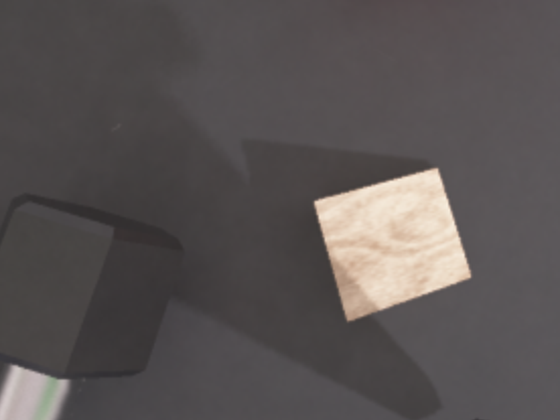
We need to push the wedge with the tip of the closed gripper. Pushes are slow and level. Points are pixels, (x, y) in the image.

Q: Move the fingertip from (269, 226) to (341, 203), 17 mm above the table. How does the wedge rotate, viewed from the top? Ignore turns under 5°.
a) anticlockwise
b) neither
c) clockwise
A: c
